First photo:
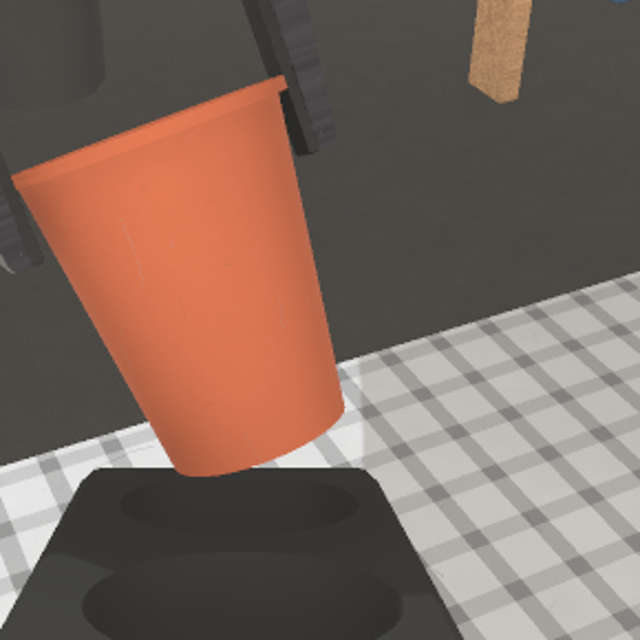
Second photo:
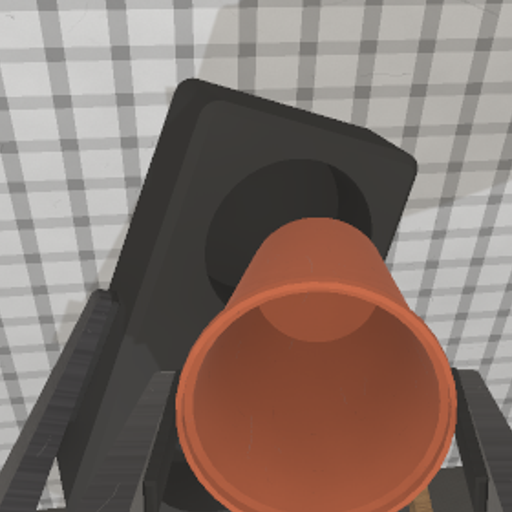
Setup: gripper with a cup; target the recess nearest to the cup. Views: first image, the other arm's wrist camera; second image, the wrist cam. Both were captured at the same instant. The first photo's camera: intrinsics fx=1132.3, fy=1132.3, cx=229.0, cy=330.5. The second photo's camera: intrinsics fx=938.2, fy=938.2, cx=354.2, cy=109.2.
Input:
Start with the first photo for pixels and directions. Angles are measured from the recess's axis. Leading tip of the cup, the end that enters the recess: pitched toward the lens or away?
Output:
Away
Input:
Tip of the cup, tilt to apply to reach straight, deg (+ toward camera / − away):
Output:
7°
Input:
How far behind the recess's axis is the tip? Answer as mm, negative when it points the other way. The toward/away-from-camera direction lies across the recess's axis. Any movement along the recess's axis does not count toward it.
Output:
-3.5
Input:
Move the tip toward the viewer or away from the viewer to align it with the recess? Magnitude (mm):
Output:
3.5 mm away
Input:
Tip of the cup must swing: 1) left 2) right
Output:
1
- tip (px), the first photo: [258, 434]
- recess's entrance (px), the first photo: [239, 501]
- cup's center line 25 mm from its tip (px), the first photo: [205, 291]
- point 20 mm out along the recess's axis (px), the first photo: [239, 382]
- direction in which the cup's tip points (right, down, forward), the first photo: [0.34, 0.92, 0.20]
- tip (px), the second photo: [317, 281]
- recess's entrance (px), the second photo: [291, 243]
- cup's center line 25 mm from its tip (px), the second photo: [317, 335]
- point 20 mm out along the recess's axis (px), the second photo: [323, 278]
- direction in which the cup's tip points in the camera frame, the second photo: [-0.04, -0.23, 0.97]
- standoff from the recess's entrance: 12.0 mm
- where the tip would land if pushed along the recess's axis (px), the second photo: [298, 260]
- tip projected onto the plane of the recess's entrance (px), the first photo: [258, 506]
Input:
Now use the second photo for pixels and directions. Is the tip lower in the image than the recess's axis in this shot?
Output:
yes
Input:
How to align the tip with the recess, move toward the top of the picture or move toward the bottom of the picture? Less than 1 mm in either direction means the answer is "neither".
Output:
up
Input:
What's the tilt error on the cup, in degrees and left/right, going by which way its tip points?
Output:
21° right
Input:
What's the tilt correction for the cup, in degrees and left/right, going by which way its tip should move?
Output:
21° left
